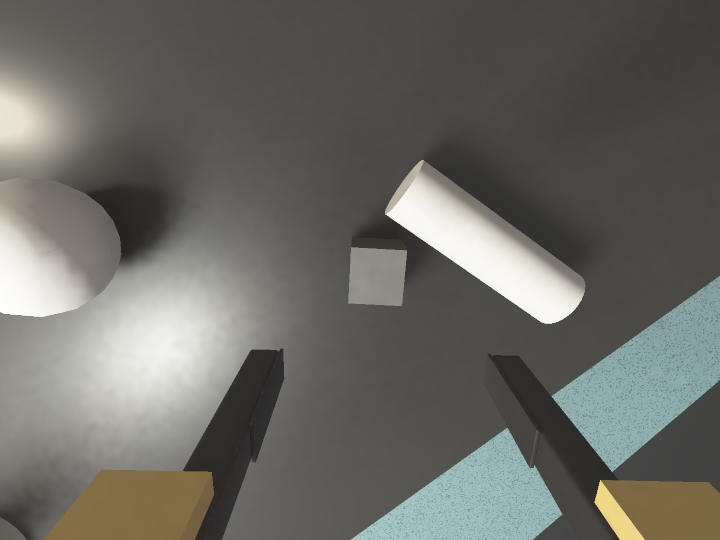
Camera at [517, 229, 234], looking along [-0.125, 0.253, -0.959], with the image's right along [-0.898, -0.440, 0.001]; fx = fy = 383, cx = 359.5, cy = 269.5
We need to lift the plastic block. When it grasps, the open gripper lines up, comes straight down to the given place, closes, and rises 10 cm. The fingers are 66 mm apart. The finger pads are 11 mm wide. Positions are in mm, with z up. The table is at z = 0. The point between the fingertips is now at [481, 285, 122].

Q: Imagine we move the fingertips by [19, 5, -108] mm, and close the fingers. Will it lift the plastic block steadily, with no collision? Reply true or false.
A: false

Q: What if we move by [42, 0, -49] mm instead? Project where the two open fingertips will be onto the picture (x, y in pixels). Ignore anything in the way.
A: [216, 268] and [368, 272]

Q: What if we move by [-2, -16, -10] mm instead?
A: [314, 313] and [506, 318]
